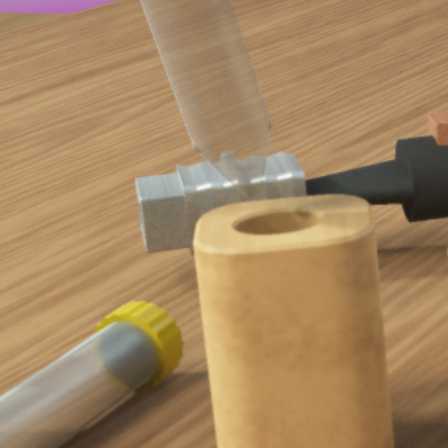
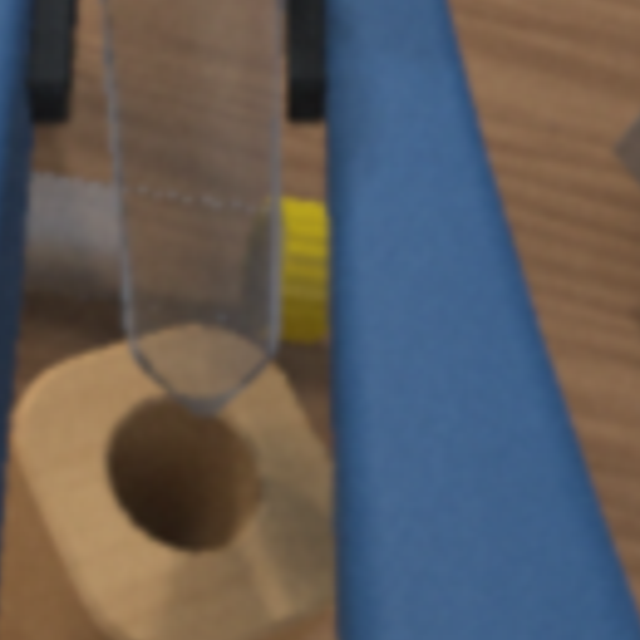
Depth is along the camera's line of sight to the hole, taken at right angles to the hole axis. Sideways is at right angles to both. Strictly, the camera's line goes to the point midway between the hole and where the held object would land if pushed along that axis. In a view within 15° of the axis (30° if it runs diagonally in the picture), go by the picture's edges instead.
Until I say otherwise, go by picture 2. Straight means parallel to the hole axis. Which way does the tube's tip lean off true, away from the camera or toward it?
Away
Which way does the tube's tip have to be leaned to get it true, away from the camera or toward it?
Toward
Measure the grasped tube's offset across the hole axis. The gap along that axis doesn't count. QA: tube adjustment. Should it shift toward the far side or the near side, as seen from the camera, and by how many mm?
Near side, 4 mm
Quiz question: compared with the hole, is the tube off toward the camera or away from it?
Away from it
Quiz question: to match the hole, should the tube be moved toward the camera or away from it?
Toward it
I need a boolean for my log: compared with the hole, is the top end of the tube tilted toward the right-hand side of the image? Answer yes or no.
no
